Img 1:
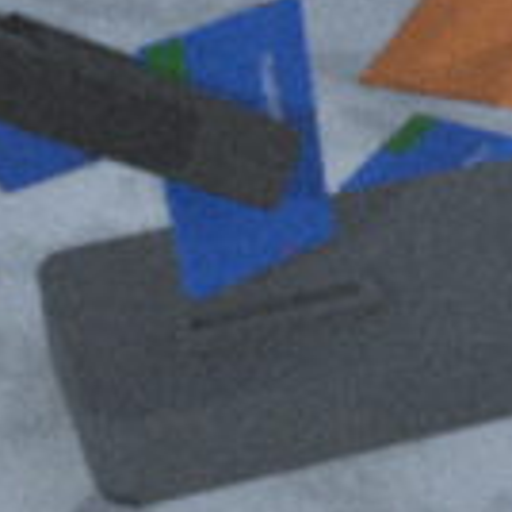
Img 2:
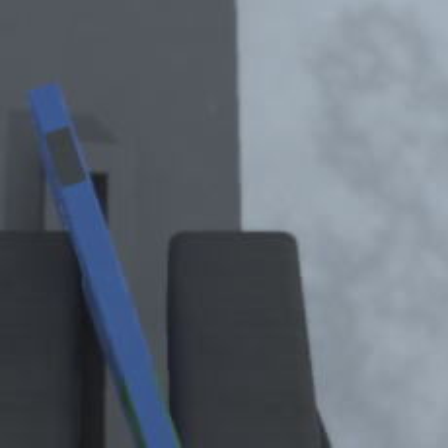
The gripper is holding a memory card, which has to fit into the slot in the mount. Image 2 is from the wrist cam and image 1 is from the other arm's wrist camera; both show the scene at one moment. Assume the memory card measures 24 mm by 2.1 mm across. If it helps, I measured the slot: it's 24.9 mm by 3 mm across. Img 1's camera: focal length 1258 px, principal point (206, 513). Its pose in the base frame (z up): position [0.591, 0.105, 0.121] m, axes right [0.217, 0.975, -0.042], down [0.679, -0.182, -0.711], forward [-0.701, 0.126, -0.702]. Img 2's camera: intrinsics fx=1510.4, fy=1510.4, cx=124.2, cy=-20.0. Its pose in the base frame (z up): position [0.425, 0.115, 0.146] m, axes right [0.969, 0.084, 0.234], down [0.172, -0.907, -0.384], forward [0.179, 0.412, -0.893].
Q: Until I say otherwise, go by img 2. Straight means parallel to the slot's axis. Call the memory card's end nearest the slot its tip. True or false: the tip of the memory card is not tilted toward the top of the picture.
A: False
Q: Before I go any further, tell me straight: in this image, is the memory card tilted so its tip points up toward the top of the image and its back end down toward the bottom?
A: Yes
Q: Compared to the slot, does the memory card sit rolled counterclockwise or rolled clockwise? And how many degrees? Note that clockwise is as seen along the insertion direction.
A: Counterclockwise, 20°
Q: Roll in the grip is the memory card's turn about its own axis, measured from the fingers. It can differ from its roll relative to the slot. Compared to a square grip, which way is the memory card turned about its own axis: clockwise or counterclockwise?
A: Counterclockwise
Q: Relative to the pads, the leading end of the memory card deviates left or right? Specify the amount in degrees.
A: 0°
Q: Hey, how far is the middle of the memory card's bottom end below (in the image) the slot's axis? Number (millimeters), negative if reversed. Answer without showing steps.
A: 2.2
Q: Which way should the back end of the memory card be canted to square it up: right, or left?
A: It should be canted right.
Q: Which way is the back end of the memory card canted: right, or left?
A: It's canted left.
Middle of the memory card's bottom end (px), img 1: (261, 266)
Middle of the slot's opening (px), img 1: (276, 305)
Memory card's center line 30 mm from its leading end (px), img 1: (222, 36)
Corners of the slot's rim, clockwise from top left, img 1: (188, 317), (356, 281), (364, 292), (194, 329)
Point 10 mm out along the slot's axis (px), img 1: (276, 242)
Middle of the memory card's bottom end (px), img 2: (107, 321)
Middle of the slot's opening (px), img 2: (89, 310)
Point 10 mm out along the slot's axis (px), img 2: (116, 287)
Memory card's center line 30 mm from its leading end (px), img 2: (101, 269)
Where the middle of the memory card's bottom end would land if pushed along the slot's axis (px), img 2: (89, 336)
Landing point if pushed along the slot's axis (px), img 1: (261, 308)
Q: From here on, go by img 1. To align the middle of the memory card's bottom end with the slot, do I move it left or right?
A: Right
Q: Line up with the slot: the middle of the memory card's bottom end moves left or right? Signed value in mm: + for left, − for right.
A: -2.1
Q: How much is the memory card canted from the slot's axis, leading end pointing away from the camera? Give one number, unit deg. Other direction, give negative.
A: -11
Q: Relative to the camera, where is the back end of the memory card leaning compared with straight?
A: Away from the camera
